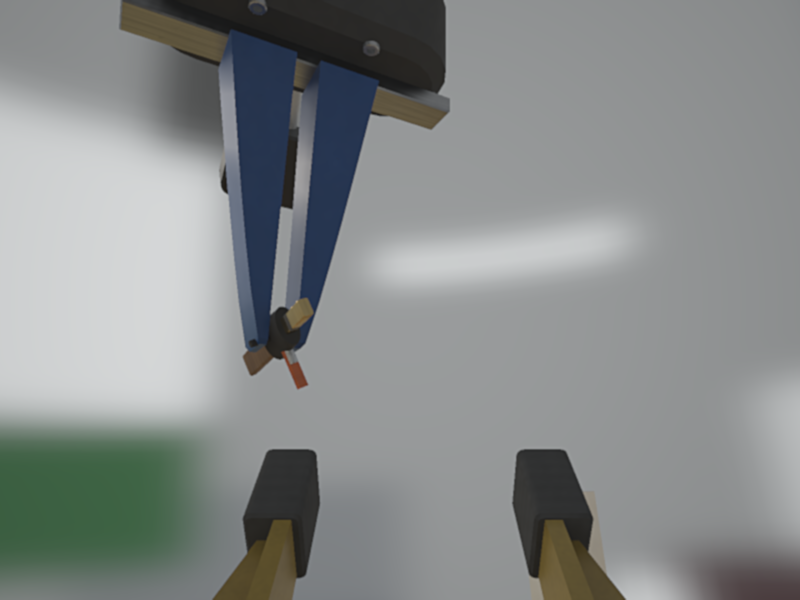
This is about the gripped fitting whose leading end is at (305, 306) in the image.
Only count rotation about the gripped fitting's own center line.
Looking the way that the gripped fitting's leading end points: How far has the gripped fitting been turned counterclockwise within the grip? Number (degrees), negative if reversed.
-27
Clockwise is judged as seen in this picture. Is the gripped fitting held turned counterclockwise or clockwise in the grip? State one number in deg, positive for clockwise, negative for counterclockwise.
-27
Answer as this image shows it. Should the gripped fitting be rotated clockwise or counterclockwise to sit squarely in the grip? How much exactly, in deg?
clockwise, 27°
